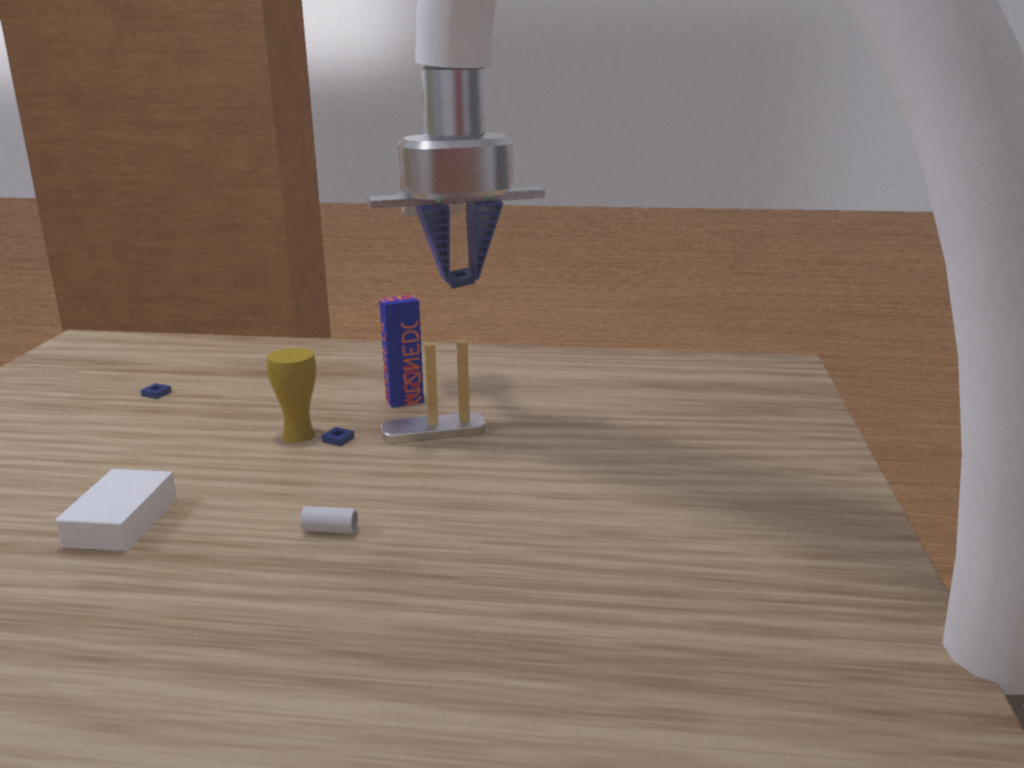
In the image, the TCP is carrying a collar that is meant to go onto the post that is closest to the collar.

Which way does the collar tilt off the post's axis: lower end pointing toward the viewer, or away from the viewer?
away

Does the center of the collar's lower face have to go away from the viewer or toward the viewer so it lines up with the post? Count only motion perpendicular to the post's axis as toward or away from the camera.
away

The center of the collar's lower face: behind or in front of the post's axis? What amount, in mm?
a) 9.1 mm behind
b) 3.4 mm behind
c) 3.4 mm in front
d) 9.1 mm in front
c

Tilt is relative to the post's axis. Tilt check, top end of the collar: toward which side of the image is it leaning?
Left

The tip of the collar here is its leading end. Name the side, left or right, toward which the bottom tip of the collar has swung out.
right

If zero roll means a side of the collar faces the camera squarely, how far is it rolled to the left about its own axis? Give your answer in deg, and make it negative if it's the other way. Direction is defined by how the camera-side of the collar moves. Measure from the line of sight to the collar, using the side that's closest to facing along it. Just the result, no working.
-11
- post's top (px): (462, 341)
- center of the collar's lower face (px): (460, 281)
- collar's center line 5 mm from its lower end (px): (459, 275)
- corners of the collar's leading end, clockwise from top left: (445, 279), (469, 274), (476, 283), (451, 289)
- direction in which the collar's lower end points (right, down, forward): [0.11, 0.84, 0.53]
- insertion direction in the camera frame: [0.01, 0.93, 0.37]

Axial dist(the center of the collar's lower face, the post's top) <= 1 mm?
no
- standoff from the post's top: 45.4 mm
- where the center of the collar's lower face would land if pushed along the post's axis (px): (462, 342)
